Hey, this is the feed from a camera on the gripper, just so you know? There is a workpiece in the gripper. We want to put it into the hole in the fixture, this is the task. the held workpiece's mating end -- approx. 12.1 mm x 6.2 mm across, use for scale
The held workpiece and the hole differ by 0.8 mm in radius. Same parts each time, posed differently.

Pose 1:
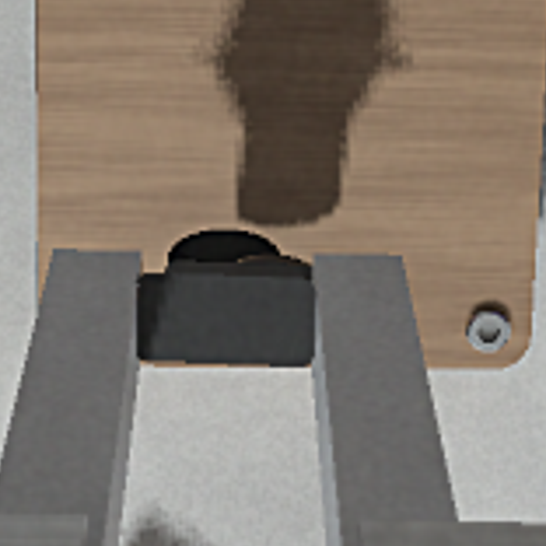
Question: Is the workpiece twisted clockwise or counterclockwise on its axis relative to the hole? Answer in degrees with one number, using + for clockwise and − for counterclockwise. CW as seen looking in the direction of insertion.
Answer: 0

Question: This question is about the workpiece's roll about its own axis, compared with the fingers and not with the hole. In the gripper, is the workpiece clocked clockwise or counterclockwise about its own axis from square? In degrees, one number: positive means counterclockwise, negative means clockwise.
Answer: -1

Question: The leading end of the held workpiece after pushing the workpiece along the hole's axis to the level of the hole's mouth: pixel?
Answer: (270, 256)

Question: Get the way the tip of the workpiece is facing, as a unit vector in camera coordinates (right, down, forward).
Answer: [0.10, 0.08, 0.99]

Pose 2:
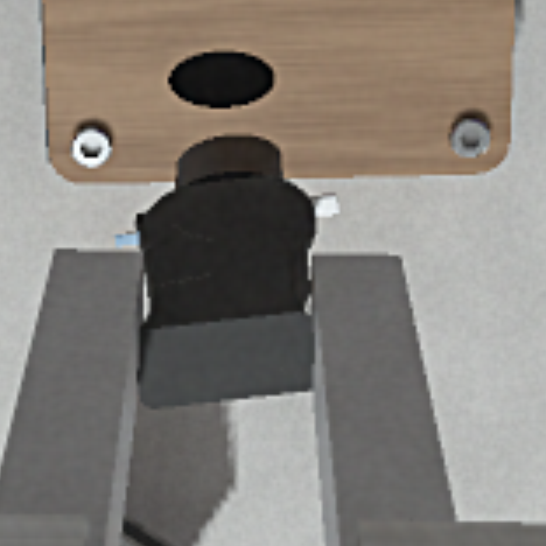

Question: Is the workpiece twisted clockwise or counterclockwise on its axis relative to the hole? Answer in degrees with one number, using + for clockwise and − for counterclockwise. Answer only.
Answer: -7

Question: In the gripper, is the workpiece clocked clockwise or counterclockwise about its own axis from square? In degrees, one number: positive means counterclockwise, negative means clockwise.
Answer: +8

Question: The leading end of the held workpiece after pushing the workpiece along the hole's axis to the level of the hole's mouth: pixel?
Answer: (222, 92)

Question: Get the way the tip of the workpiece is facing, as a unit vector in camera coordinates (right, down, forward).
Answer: [0.00, -0.27, 0.96]

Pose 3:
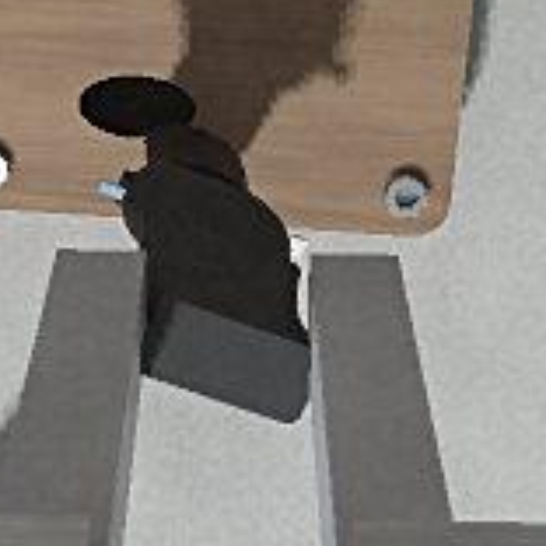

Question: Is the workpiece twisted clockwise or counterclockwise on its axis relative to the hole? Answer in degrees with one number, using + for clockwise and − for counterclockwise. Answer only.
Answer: +19

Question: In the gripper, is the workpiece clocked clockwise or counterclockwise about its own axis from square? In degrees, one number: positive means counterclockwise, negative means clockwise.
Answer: -22

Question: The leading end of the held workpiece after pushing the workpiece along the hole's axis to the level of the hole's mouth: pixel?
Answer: (194, 144)

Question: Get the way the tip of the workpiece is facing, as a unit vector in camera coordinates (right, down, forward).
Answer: [-0.09, -0.29, 0.95]

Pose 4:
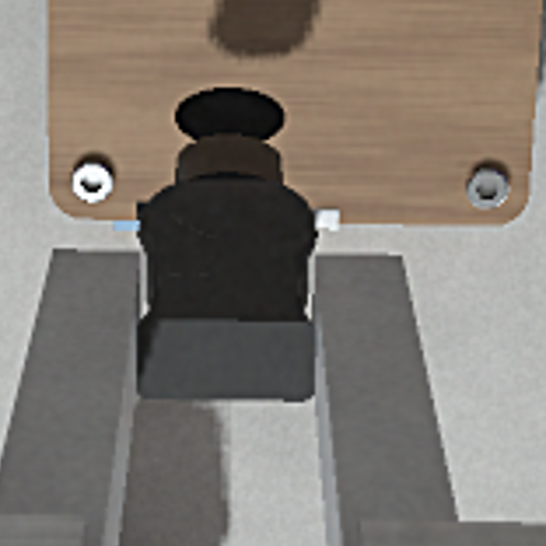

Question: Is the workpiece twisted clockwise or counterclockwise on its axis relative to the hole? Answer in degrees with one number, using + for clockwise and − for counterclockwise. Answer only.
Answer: 0

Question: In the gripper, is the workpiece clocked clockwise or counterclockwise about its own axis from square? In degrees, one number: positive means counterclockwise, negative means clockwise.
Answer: 0

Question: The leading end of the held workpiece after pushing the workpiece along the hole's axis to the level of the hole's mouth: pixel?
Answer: (230, 117)

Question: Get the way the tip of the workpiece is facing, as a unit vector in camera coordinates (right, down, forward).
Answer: [0.00, -0.27, 0.96]

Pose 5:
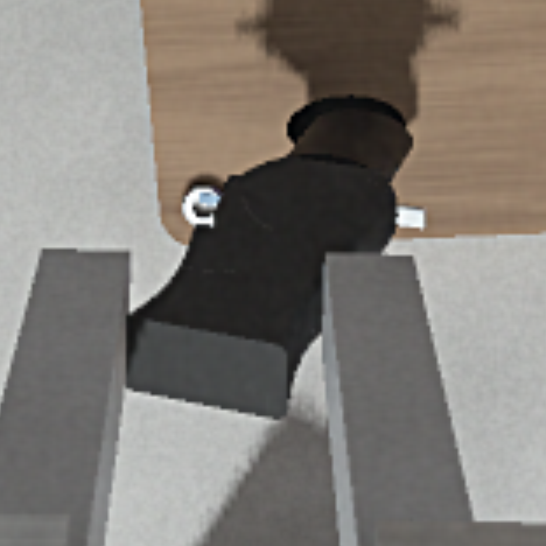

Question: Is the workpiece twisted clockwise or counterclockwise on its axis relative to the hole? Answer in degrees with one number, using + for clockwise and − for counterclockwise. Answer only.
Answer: +5

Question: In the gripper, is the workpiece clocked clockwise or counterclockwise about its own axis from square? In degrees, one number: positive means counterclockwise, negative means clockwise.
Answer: +2

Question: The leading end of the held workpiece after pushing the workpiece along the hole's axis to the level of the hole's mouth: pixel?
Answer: (363, 127)

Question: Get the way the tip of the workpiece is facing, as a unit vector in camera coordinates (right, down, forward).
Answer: [0.34, -0.35, 0.87]
